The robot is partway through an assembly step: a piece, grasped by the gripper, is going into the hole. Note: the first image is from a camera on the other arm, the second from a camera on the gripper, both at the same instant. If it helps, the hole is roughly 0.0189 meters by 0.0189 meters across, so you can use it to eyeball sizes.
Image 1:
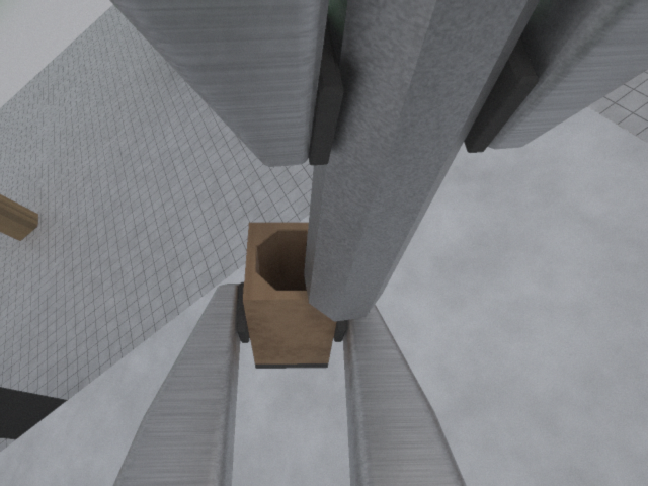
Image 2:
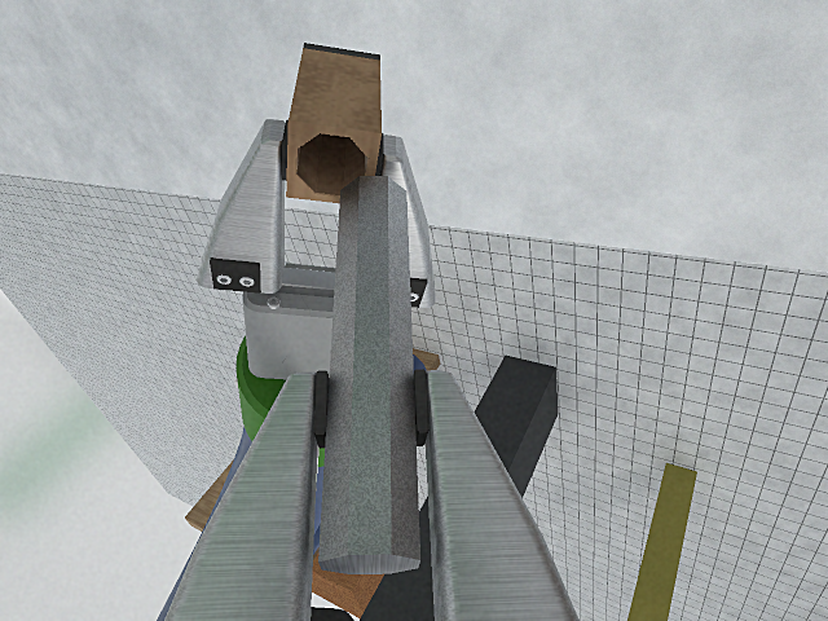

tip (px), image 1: (343, 283)
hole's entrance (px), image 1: (292, 258)
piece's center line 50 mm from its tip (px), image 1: (380, 157)
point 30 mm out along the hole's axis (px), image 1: (292, 179)
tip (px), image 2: (373, 200)
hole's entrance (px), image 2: (331, 166)
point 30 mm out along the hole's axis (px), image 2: (325, 237)
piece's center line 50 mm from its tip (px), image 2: (372, 351)
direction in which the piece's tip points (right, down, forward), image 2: [-0.02, -0.82, 0.58]
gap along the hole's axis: 1 mm
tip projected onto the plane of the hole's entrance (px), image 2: (373, 197)
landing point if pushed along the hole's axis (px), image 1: (342, 286)
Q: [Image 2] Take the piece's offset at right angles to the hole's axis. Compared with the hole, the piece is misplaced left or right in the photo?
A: Right
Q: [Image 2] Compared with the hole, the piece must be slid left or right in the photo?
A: Left
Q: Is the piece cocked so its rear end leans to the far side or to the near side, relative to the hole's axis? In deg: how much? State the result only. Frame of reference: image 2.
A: far side, 8.1°
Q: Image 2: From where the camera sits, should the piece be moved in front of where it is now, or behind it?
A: in front
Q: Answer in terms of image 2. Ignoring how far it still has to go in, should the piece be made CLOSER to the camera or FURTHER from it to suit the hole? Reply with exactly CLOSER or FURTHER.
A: CLOSER
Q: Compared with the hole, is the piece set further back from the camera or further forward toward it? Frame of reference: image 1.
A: Further forward
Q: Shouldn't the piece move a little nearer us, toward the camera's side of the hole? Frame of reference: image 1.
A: No
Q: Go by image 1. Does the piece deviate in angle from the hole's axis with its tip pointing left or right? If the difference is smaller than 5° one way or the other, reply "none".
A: none
